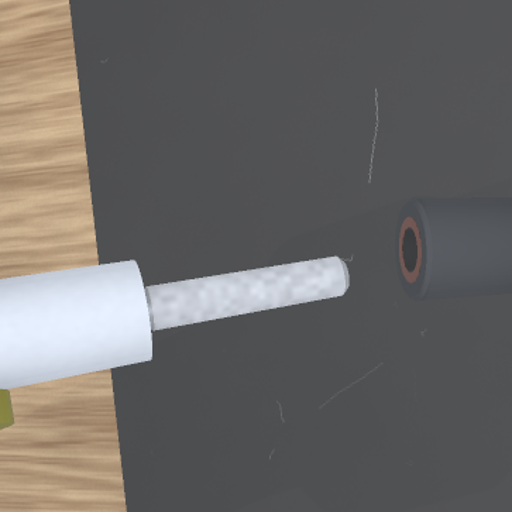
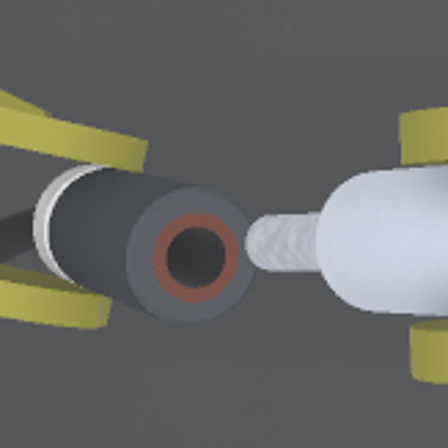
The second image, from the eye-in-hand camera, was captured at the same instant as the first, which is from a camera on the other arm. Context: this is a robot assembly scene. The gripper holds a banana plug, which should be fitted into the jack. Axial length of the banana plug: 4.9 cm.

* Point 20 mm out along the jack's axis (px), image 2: x=311, y=294
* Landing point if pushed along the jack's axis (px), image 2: x=236, y=234
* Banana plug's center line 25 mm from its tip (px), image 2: x=431, y=240
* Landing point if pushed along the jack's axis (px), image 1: x=402, y=271
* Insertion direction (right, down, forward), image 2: [-0.57, -0.09, 0.82]
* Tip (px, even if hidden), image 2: x=268, y=242
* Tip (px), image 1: x=344, y=274
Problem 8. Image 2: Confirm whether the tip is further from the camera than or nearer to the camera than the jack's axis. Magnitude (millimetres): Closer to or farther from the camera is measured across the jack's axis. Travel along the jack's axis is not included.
Further, 2.5 mm
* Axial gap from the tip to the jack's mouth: 5.9 mm
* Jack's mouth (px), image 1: x=410, y=249
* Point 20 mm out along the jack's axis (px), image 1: x=190, y=259
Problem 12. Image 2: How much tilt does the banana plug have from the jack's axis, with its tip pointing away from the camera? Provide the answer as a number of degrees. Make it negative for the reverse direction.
3
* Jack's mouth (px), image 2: x=196, y=257
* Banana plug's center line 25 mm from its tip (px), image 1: x=47, y=326
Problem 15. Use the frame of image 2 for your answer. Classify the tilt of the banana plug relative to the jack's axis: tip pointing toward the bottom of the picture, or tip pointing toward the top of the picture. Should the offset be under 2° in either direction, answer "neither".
Down
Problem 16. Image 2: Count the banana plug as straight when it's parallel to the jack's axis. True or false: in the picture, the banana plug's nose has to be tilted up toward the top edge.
True
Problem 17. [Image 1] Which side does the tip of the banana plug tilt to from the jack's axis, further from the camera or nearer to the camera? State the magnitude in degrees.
Further, 2°
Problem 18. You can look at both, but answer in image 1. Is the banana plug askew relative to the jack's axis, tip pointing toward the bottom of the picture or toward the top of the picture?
Up
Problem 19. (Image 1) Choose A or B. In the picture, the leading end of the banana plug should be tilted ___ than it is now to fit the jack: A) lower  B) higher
A
